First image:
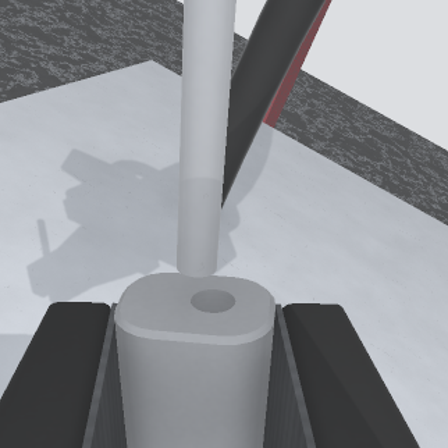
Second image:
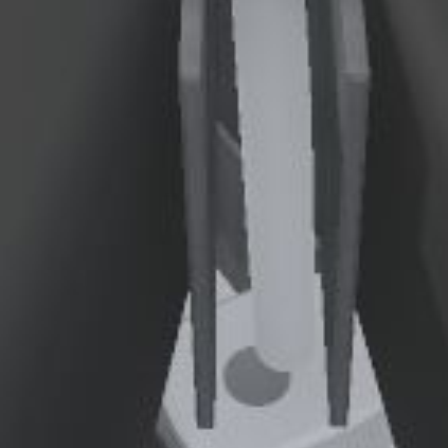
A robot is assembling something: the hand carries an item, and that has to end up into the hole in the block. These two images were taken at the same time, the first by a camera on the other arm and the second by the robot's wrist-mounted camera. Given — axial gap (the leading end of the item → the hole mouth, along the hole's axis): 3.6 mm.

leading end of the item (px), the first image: (196, 267)
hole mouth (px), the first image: (213, 300)
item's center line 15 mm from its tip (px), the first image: (203, 123)
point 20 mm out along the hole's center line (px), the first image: (216, 111)
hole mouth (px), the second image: (257, 375)
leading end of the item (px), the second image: (285, 344)
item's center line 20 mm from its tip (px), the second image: (277, 169)
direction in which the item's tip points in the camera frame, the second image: [0.04, 0.76, 0.65]
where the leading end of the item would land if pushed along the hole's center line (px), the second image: (284, 372)
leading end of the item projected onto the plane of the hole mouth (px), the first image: (196, 296)

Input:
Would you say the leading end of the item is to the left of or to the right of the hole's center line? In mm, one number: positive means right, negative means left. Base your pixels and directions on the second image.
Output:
+2.1

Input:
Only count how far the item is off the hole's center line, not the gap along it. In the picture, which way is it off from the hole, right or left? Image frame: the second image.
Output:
right

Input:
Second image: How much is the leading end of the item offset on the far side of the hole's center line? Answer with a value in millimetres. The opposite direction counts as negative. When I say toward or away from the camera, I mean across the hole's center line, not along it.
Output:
+0.3

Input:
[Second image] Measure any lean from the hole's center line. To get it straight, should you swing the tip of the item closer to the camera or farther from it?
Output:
closer

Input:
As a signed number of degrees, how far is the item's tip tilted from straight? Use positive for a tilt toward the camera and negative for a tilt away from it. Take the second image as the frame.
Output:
-2°

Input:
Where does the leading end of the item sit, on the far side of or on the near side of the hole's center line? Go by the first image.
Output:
far side
